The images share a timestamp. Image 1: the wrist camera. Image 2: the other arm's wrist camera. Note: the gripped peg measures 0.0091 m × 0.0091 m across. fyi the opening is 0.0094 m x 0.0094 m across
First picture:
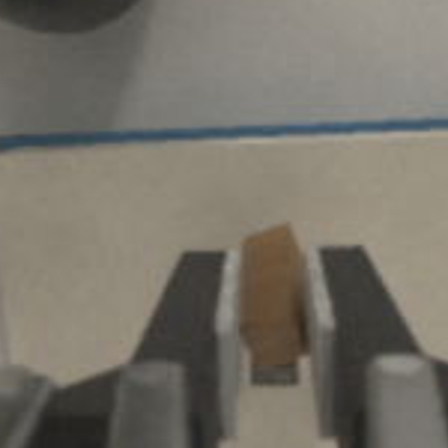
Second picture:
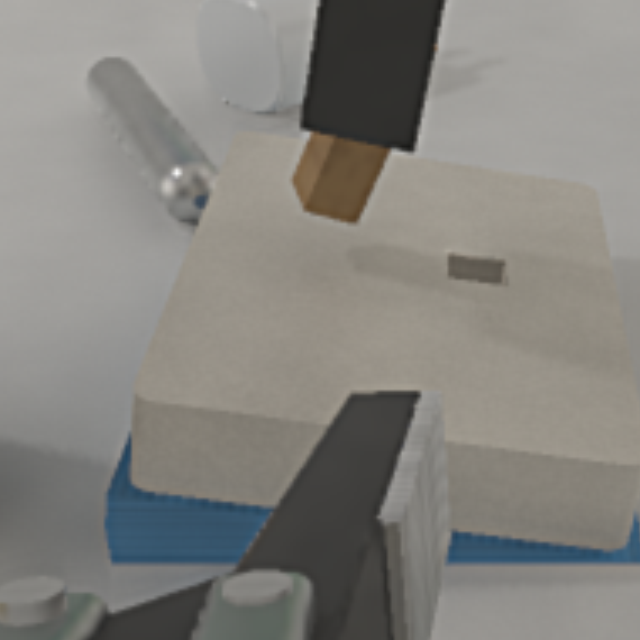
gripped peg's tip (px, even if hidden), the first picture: [274, 248]
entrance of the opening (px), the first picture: [275, 365]
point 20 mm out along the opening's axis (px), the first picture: [276, 401]
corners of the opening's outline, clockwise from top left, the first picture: [251, 343], [298, 342], [299, 386], [253, 387]
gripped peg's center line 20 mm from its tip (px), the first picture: [274, 305]
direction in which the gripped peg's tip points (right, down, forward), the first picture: [0.04, -0.54, 0.84]
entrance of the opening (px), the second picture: [476, 268]
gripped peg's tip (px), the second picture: [322, 205]
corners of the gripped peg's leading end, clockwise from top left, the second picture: [293, 185], [339, 198], [352, 224], [304, 211]
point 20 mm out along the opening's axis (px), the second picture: [497, 148]
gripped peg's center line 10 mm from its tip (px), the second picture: [347, 149]
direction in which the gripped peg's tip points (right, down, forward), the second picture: [-0.44, 0.74, 0.51]
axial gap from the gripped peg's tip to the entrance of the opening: 7 mm
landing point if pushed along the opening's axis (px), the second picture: [318, 243]
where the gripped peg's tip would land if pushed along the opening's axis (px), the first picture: [274, 242]

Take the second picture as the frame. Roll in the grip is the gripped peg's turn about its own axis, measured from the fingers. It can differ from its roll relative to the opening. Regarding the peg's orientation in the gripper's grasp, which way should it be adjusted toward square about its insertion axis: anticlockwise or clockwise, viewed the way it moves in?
Clockwise

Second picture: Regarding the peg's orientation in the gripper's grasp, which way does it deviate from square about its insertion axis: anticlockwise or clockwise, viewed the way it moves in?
Anticlockwise

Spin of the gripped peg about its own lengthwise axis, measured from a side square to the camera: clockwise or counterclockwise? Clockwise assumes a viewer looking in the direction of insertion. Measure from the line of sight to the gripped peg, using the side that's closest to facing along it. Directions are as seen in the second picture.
counterclockwise

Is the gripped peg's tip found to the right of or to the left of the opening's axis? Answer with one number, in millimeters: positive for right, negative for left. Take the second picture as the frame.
-25

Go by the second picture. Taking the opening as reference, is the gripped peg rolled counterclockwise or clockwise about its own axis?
counterclockwise

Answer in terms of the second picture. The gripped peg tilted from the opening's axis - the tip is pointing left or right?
left

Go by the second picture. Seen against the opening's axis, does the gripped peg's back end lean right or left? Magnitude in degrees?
16° right

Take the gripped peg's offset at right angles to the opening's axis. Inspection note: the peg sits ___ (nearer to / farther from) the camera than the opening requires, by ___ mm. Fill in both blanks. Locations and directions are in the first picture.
Nearer to, 25 mm

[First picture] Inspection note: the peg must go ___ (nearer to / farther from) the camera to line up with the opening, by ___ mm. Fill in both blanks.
Farther from, 25 mm
